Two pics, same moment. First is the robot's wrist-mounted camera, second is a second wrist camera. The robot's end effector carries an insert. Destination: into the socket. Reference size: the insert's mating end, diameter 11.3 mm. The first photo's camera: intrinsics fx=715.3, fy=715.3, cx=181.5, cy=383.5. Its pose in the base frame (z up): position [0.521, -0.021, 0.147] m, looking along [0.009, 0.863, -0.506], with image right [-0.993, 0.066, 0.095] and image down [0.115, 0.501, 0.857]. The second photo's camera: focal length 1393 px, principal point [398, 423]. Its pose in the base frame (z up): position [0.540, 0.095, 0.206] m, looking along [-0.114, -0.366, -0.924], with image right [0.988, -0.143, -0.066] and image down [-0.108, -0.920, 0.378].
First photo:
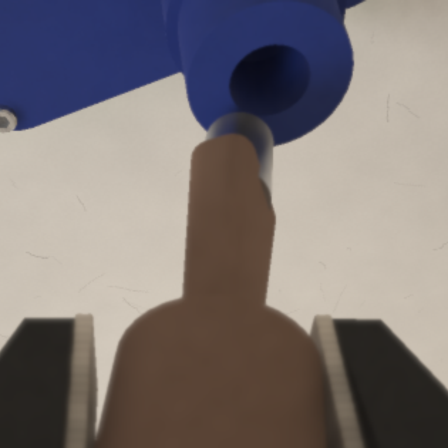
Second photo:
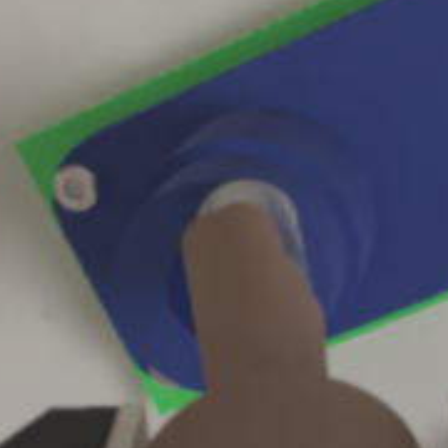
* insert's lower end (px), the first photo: [239, 143]
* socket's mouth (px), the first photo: [269, 81]
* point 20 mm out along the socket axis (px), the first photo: [291, 172]
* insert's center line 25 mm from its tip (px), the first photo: [230, 233]
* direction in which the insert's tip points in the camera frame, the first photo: [0.10, -0.74, 0.67]
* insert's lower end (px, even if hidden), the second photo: [247, 225]
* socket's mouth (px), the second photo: [220, 291]
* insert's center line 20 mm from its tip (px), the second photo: [258, 309]
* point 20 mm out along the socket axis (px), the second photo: [185, 347]
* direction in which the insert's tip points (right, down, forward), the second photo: [-0.14, -0.54, 0.83]
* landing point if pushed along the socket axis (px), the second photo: [252, 217]
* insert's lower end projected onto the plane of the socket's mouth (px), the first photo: [236, 128]
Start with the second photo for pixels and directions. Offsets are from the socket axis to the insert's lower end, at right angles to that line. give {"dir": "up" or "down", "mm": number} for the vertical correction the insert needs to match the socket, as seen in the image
{"dir": "down", "mm": 9}
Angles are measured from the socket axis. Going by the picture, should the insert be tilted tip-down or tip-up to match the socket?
tip-down
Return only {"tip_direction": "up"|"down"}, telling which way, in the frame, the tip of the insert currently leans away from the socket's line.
{"tip_direction": "up"}
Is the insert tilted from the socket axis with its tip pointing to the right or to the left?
left
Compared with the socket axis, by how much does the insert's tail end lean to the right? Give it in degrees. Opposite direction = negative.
12
